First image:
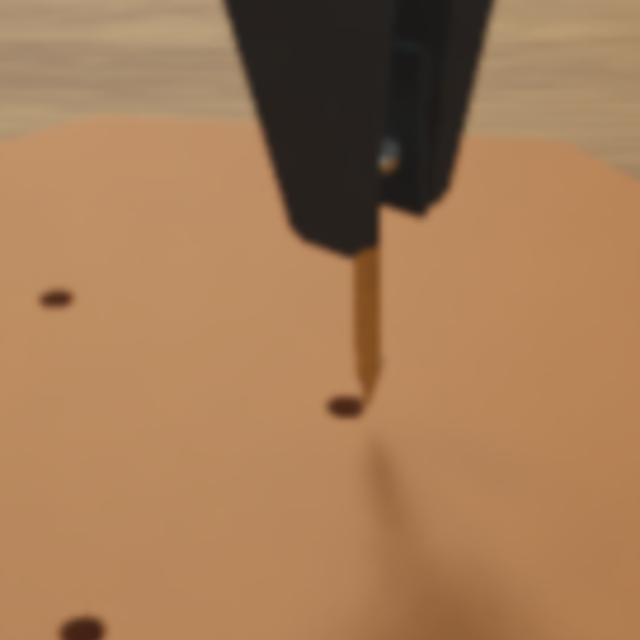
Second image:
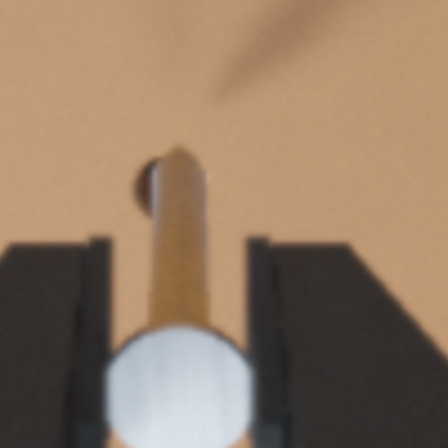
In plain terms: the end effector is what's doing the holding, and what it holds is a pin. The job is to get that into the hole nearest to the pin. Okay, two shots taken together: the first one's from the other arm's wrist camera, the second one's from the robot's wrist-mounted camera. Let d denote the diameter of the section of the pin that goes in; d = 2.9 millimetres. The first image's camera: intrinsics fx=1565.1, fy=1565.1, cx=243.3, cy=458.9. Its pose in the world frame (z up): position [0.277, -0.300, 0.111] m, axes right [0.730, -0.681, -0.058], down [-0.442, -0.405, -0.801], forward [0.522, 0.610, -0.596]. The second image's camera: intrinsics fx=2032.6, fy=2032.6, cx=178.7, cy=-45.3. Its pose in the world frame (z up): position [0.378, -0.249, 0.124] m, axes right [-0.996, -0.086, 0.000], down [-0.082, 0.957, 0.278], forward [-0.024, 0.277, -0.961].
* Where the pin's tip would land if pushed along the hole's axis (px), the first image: [369, 419]
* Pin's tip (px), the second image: [179, 147]
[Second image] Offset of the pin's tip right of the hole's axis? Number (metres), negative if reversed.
+0.0004
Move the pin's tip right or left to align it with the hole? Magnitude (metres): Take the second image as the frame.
Left, 0.0004 m
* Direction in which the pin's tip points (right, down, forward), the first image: [0.06, 0.80, 0.60]
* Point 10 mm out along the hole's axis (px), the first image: [344, 326]
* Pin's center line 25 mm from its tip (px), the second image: [179, 354]
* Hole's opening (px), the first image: [346, 406]
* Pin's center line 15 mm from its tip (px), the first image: [367, 278]
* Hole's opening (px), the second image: [172, 188]
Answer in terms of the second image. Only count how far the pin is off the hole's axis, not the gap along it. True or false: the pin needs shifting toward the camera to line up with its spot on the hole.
False
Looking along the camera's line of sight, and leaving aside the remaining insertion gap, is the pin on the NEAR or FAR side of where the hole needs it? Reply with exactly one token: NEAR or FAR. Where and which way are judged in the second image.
NEAR
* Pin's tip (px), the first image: [368, 403]
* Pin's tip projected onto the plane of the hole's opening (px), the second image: [179, 133]
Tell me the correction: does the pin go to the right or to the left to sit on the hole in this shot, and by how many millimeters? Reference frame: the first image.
To the left, 2.3 millimeters
